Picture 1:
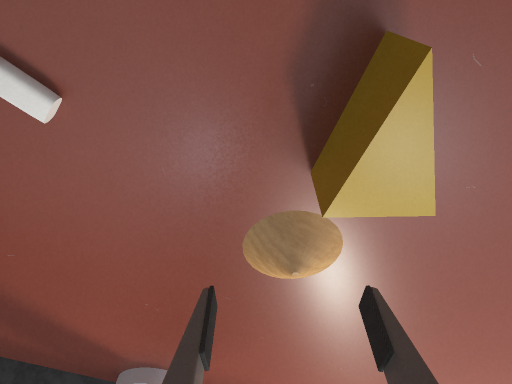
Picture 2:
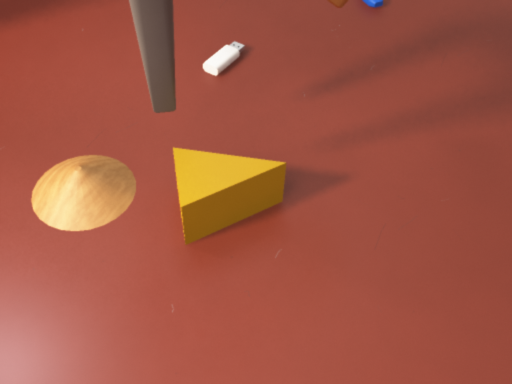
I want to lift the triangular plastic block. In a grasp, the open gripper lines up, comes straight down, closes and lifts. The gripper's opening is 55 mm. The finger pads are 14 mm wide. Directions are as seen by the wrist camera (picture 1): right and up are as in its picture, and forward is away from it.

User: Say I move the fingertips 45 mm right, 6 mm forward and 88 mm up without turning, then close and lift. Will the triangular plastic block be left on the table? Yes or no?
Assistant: No

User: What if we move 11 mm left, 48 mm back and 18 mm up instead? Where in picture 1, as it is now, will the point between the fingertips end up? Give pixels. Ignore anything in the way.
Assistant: [260, 295]

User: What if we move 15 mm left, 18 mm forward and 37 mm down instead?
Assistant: [249, 364]

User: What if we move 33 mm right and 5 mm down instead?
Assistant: [375, 309]

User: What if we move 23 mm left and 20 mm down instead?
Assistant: [227, 349]
